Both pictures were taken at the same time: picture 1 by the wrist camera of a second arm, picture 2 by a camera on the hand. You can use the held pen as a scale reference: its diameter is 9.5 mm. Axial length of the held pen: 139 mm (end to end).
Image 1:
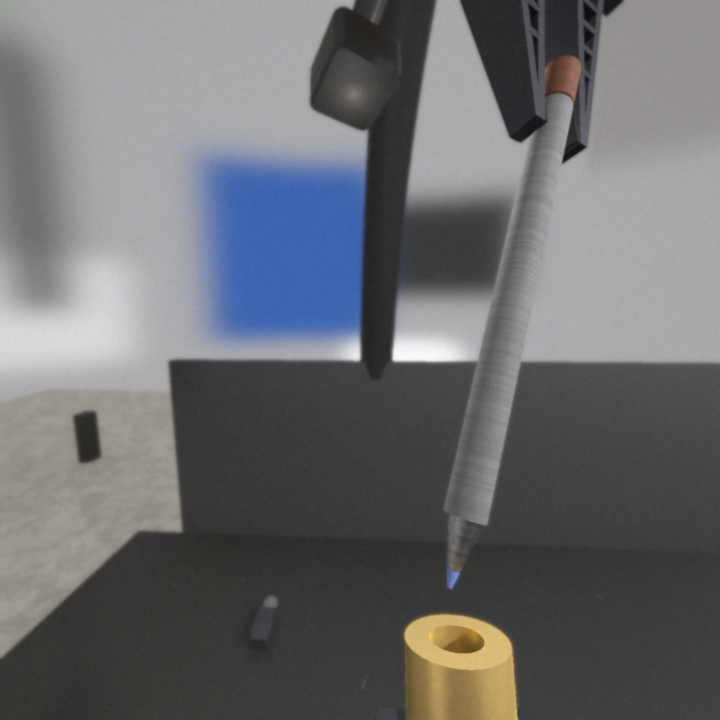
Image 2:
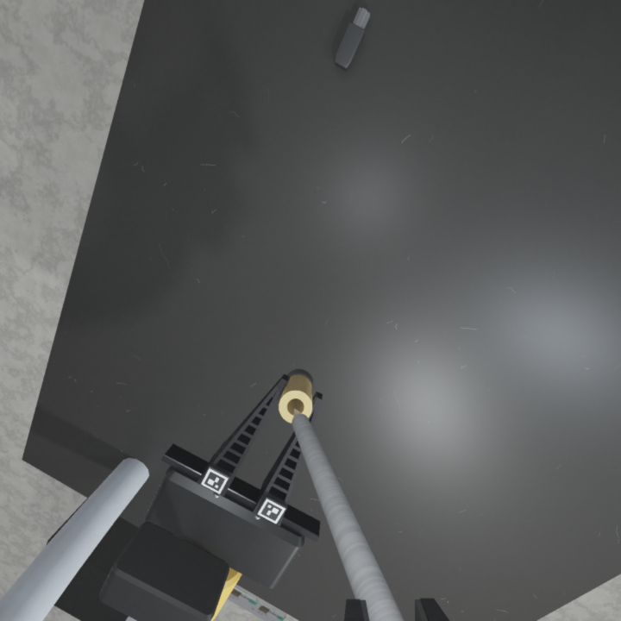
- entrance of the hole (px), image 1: (456, 638)
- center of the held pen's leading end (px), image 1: (449, 587)
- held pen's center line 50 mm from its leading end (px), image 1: (497, 365)
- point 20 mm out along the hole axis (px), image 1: (451, 533)
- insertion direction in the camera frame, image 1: [0.00, 0.98, -0.21]
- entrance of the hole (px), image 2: (295, 407)
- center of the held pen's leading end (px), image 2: (294, 409)
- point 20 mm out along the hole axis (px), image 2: (293, 418)
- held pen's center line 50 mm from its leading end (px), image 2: (316, 460)
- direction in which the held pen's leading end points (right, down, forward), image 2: [-0.24, -0.16, 0.96]
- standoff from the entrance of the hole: 8.9 mm
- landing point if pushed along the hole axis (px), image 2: (295, 404)
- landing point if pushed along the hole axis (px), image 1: (451, 635)

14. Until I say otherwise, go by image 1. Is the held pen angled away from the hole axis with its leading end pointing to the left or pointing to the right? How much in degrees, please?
left, 16°

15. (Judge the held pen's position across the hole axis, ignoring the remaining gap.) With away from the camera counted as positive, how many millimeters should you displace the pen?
-1.1 mm

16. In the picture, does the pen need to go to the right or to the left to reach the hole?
It needs to go to the right.

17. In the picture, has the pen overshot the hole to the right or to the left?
It has overshot to the left.

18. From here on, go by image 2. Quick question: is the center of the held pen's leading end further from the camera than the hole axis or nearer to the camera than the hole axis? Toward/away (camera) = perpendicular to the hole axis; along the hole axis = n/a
nearer

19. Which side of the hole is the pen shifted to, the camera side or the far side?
The camera side, 1.4 mm.
